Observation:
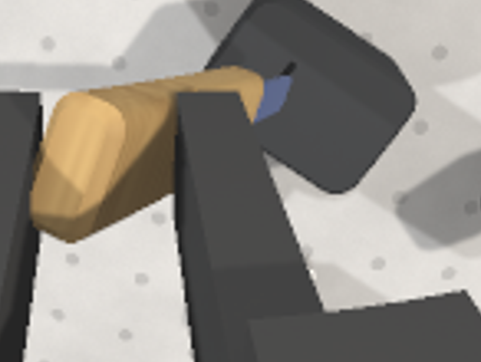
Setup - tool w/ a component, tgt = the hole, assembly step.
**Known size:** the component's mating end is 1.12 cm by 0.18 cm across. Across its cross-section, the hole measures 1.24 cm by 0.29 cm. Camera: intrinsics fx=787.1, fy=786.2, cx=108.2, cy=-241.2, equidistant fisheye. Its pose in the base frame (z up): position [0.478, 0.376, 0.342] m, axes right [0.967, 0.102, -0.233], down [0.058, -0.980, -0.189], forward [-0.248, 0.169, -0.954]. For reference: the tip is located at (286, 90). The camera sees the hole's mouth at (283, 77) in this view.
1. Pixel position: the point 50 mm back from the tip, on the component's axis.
(245, 107)
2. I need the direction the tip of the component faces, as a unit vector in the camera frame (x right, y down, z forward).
[0.41, 0.31, 0.86]
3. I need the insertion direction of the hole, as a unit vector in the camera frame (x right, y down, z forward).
[0.23, 0.19, 0.95]
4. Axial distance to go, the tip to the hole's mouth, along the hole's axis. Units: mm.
Hard to tell from nearly end-on: roughly 11 to 40 mm. A side view would settle it.
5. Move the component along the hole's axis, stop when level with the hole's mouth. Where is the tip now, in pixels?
(287, 72)
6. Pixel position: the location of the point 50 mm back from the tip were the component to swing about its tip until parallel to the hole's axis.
(283, 135)
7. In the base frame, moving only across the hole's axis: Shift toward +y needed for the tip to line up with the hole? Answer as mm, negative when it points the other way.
-2
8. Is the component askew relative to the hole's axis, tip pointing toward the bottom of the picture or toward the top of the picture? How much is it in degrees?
Down, 8.0 degrees
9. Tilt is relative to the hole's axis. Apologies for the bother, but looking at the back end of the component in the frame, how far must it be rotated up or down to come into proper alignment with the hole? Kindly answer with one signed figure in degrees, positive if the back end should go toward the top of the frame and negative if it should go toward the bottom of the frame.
-8.0°
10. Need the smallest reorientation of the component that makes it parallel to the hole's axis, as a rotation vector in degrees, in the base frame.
[7, 12, 0]
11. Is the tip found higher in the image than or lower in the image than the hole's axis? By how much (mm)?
Higher, 2 mm
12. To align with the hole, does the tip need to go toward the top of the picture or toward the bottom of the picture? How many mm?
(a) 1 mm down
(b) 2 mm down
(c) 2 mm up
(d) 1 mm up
b
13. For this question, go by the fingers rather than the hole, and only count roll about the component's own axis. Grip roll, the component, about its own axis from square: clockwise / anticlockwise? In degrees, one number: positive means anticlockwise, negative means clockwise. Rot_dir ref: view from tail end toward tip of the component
-20.1
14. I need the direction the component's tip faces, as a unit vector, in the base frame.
[0.21, -0.12, -0.97]
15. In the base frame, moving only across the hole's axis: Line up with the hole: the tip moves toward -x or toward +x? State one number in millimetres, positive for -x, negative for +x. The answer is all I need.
1
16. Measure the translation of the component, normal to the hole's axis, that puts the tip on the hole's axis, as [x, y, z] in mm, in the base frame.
[-1.3, -2.0, 0.0]
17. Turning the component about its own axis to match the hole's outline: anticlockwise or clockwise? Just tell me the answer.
Clockwise
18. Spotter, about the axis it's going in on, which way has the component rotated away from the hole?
Counterclockwise
